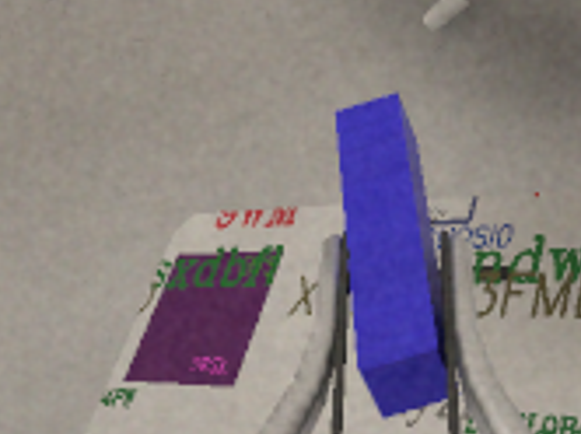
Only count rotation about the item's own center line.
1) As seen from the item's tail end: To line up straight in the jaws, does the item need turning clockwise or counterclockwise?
Clockwise
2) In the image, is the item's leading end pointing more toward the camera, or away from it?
Away
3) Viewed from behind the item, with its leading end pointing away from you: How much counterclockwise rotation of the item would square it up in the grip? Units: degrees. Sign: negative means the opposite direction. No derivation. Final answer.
-17
